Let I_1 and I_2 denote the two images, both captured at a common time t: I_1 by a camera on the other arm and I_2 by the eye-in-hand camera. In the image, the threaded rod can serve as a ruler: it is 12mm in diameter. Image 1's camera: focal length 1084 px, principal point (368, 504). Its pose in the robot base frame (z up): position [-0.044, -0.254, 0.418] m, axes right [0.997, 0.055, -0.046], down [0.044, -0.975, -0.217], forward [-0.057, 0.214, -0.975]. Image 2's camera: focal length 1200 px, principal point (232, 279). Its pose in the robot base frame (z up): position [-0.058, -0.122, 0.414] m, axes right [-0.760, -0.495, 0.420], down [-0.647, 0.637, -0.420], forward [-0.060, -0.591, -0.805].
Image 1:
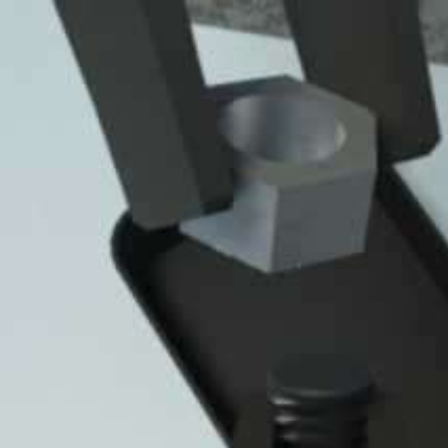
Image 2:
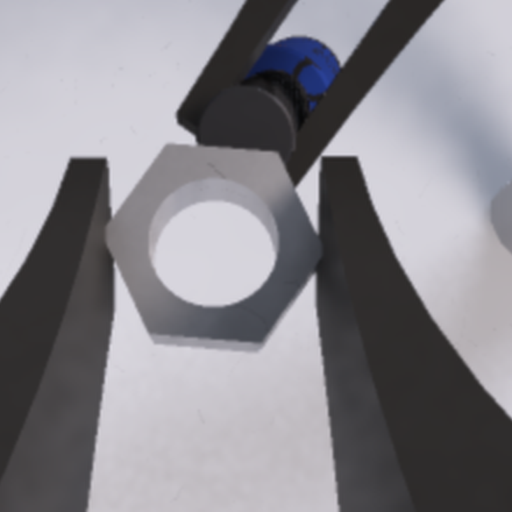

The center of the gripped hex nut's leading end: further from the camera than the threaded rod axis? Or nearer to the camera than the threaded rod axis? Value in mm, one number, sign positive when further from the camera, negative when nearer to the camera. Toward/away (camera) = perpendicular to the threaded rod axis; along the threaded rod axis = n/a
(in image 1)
11
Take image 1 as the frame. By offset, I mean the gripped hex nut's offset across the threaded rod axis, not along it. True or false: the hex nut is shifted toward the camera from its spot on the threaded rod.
False
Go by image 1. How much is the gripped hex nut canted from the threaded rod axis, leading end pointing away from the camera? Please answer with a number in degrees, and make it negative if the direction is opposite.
21
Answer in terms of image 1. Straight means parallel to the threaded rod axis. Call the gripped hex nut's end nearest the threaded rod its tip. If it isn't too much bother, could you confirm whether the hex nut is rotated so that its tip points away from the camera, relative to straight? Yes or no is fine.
Yes
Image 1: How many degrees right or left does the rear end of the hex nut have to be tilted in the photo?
6° left.
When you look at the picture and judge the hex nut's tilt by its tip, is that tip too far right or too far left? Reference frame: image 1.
The tip is too far left.
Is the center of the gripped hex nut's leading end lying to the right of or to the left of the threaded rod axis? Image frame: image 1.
left
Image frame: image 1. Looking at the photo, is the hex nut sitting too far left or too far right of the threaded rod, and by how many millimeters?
Too far left, 5 mm
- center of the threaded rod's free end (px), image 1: (321, 371)
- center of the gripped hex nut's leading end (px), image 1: (274, 213)
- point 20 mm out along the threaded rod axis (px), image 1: (319, 178)
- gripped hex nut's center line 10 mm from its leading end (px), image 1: (282, 129)
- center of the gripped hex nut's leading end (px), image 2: (214, 259)
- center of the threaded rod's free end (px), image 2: (244, 136)
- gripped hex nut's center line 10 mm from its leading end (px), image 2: (213, 242)
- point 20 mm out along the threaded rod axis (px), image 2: (225, 156)
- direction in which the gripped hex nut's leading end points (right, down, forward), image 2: [0.00, 0.16, 0.99]
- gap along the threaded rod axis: 14 mm
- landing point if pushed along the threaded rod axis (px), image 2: (229, 235)
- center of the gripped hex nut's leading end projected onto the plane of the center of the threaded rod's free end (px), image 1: (277, 338)
